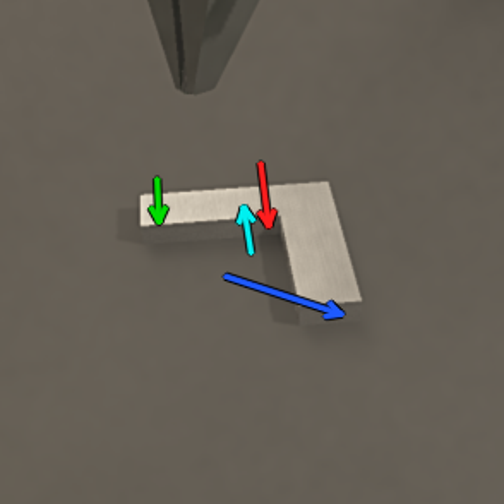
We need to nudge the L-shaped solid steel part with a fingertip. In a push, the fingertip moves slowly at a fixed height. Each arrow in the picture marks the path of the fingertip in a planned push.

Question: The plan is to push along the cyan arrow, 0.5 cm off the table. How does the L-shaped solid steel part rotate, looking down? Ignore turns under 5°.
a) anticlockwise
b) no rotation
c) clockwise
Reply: c
